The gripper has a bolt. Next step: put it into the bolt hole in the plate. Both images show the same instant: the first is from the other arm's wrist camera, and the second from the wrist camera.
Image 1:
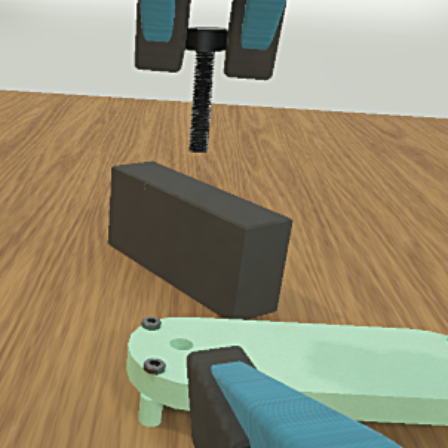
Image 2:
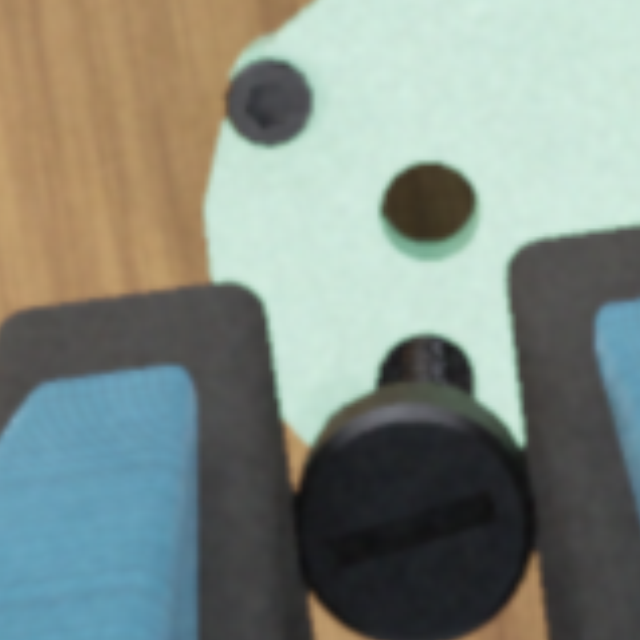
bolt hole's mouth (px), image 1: [181, 344]
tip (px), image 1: [198, 150]
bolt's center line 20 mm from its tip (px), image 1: [206, 44]
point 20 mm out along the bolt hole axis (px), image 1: [190, 263]
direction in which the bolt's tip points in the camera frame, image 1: [-0.01, 0.91, 0.42]
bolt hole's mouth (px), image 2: [429, 211]
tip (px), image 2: [426, 381]
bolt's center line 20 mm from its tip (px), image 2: [415, 507]
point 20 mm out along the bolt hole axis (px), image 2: [436, 271]
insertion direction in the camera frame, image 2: [-0.03, -0.03, 1.00]
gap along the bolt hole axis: 44.4 mm
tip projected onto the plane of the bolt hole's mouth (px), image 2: [413, 217]
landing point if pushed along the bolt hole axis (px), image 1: [177, 344]

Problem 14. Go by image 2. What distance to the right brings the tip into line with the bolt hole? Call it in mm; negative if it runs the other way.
0.9

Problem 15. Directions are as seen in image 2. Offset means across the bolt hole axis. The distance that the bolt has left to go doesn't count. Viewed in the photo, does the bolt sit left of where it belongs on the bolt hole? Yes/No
Yes

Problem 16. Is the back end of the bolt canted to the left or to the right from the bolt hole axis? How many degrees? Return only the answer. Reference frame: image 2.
left, 2 deg

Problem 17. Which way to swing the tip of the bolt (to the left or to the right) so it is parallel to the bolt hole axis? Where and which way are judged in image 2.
left

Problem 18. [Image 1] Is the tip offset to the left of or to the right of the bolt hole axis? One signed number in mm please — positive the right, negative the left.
-0.9
